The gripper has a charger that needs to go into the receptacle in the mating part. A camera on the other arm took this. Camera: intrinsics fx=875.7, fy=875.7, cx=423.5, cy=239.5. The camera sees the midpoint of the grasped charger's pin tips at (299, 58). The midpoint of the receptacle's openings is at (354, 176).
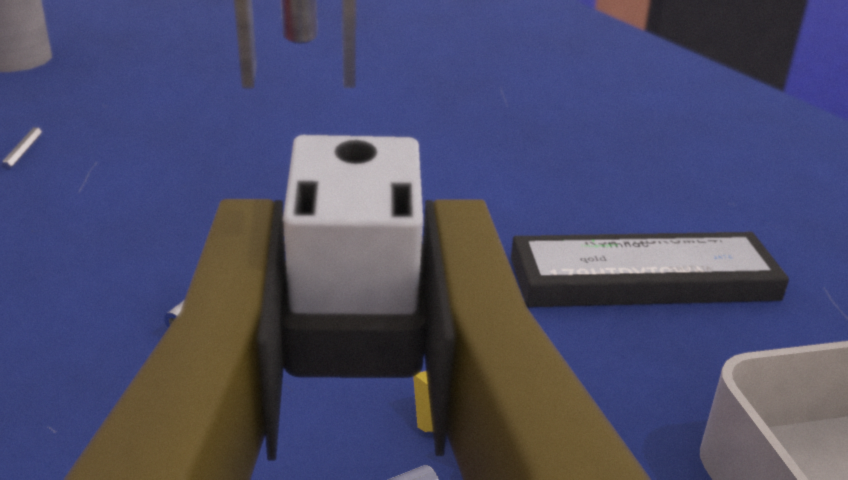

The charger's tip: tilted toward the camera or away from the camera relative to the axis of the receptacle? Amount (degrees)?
0.0°
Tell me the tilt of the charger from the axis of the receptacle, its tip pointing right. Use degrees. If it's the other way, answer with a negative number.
0.0
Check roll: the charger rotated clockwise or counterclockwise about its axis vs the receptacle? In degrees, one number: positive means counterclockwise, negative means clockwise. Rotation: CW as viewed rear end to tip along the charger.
3.5
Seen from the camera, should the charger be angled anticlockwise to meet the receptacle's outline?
No
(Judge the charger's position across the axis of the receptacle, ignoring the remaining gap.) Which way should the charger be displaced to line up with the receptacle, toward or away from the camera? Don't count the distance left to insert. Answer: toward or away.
toward
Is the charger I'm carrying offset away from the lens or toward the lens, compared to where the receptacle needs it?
It's offset away from the lens.
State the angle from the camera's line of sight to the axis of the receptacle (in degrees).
53.9°
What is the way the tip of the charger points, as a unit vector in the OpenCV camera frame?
[-0.05, 0.76, 0.64]
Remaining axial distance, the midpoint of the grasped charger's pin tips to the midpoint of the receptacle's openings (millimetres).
13.7 mm
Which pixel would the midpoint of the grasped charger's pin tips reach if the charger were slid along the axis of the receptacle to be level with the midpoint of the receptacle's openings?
(303, 143)
